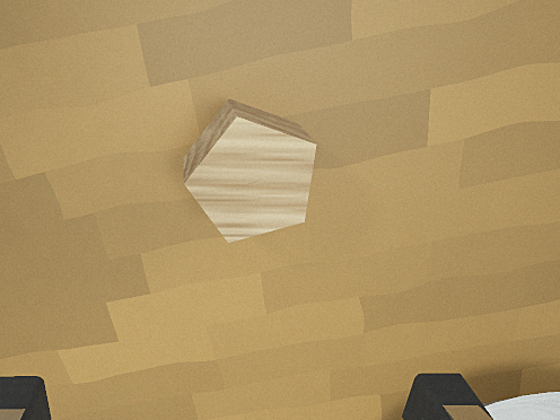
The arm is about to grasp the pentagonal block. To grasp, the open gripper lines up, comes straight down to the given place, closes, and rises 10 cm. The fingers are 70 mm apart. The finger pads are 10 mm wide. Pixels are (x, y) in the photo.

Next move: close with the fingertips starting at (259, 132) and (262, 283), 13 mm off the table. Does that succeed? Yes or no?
No
